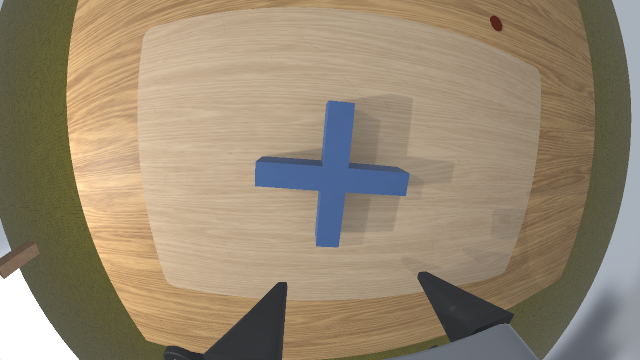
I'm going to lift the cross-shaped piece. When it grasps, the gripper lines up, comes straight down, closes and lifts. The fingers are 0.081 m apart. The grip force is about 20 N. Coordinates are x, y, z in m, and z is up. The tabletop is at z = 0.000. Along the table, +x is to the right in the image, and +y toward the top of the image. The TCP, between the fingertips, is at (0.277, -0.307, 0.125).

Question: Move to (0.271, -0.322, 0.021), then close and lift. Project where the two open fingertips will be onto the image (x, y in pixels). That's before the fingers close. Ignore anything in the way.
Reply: (290, 231) and (369, 228)

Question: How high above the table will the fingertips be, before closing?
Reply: 0.021 m

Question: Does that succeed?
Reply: Yes

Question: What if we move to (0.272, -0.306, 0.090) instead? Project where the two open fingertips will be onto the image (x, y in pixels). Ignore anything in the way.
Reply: (284, 253) and (394, 248)

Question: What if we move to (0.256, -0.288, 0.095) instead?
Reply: (258, 234) and (378, 231)

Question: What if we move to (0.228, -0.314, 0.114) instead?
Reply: (217, 279) and (339, 281)

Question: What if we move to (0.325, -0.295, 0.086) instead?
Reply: (357, 235) and (451, 227)

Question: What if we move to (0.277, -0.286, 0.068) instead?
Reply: (291, 216) and (393, 212)

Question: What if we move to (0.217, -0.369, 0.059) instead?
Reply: (236, 287) and (318, 289)

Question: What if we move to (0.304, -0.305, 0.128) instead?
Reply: (334, 285) and (455, 269)

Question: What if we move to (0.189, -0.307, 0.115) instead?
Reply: (167, 266) and (277, 274)
